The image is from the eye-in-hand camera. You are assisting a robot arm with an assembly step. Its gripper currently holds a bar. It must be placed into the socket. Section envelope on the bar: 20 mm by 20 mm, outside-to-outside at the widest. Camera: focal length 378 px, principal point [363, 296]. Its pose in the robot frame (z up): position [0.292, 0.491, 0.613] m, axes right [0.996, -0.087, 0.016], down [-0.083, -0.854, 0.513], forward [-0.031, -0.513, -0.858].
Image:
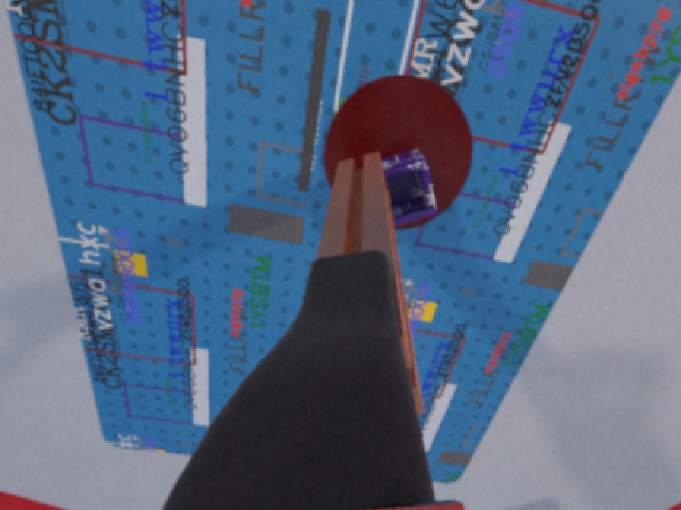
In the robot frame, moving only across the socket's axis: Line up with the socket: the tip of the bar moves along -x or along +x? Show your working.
Move right ≈ 17.6 mm, along [0.98, 0.18, 0.00]
Move farther from the camera ≈ 14.6 mm, along [0.18, -0.98, 0.00]
x: 17.6 × 0.98 + 14.6 × 0.18 = 19.9 mm
Answer: +x

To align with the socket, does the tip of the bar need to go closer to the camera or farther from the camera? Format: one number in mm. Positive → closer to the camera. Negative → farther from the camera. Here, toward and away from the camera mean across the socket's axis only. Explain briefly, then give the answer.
Leading end at [363, 177], socket at [404, 195]
Gap along the axis ≈ 0.8 mm
Pushed straight in, it lands at [363, 176]
Its miss has a component of 29.1 px closer to the camera
Scale that way ≈ 2.0 px/mm
Offset = 29.1 / 2.0 = 14.6 mm
Answer: -14.6

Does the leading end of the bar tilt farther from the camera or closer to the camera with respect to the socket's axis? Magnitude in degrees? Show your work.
If it were straight, the bar would be seen about 13° from end-on
It's seen about 16° from end-on
Its back end leans 16 - 13 = 3° farther from the camera, so its leading end points closer to the camera
Answer: Closer, 3°

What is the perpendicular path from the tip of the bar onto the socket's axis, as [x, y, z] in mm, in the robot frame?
[19.9, -11.2, 0.0]

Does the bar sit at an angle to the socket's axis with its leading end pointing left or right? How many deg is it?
Right, 2°

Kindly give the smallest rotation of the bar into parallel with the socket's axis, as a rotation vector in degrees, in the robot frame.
[-2, 1, 0]

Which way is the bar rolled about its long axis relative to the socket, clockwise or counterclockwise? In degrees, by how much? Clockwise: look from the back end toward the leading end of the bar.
Clockwise, 2°

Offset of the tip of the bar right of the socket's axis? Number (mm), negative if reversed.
-17.6

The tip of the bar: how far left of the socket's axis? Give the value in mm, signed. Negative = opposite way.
17.6

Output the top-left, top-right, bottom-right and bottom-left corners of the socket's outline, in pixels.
[378, 181], [421, 168], [430, 209], [389, 221]

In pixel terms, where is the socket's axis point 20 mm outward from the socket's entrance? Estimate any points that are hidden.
[409, 208]

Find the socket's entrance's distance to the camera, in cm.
20.0 cm

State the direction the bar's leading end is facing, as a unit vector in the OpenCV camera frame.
[0.00, -0.55, 0.84]

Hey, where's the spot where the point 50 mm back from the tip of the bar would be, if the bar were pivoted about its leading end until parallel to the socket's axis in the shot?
[366, 209]

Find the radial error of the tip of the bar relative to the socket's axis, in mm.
22.9 mm

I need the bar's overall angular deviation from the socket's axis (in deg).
2°
